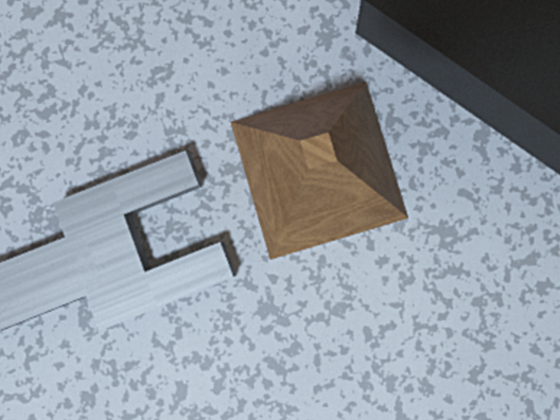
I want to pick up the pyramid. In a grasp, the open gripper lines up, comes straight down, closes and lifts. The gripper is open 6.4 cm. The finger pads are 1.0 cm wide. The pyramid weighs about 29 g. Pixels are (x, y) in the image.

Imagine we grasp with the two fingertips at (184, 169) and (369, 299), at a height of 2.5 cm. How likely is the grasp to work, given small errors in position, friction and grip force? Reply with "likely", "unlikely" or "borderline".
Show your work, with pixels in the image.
Way in: clear.
The fingers overlap it by 0.5 cm from their tips.
They meet a corner or a slope.
That's too steep for friction to hold.
Answer: unlikely
